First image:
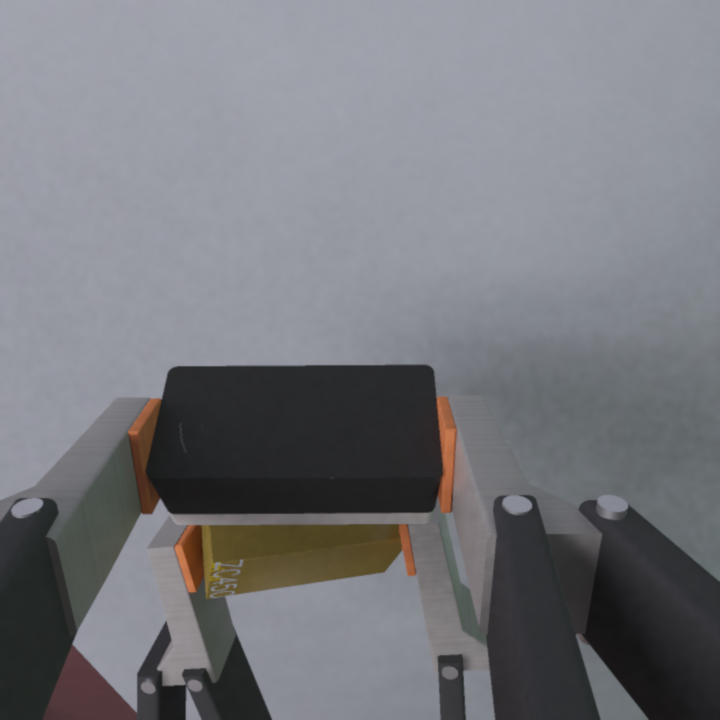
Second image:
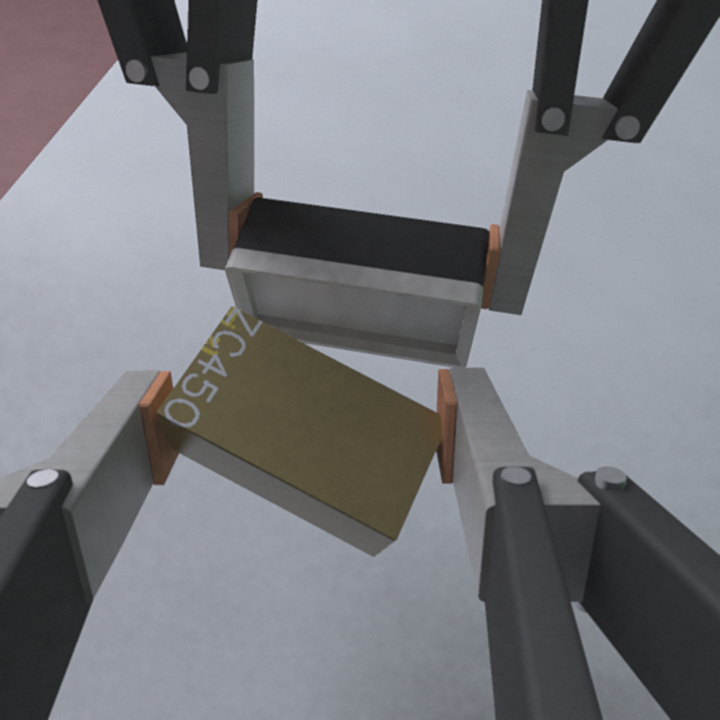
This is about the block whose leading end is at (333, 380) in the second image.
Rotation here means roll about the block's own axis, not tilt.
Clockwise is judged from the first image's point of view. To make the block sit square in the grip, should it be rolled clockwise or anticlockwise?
Clockwise
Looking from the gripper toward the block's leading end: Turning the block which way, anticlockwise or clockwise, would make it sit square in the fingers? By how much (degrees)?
Anticlockwise, 12.2°
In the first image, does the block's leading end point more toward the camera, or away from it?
Toward
